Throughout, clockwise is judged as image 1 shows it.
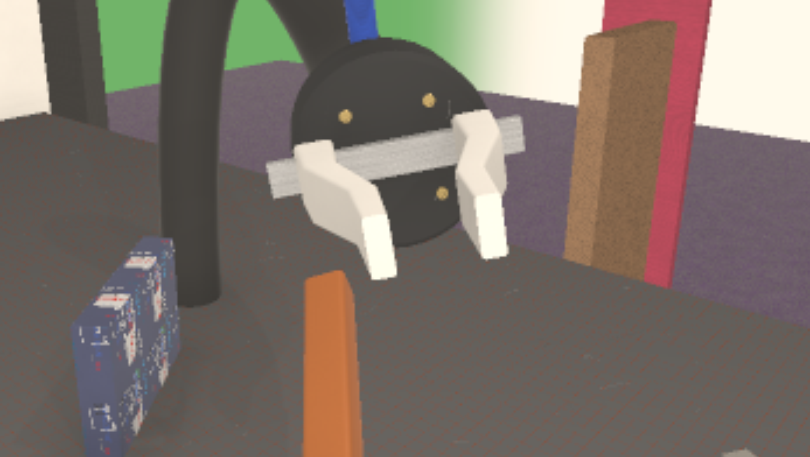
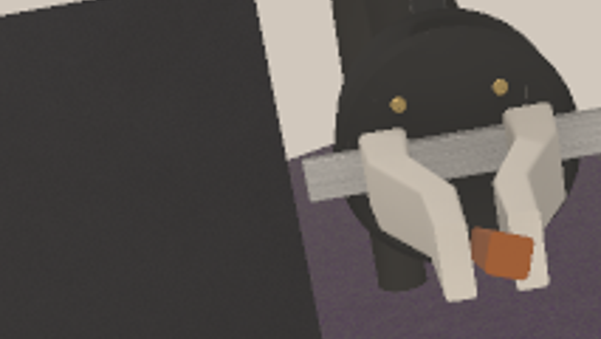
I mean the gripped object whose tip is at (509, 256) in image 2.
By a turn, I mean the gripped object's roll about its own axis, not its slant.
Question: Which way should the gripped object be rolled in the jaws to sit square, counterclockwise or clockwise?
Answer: clockwise
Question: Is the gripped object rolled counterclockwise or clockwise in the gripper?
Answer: counterclockwise
